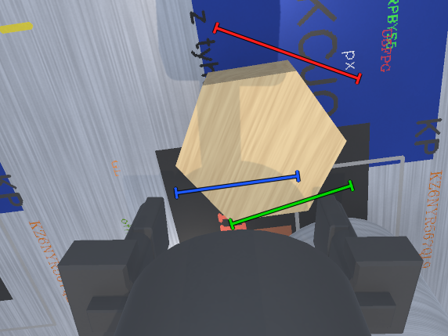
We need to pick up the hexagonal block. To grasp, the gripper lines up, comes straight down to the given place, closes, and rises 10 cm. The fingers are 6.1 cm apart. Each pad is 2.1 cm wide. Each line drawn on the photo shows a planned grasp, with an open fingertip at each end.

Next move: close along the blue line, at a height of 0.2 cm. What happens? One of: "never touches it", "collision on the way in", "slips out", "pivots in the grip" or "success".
collision on the way in
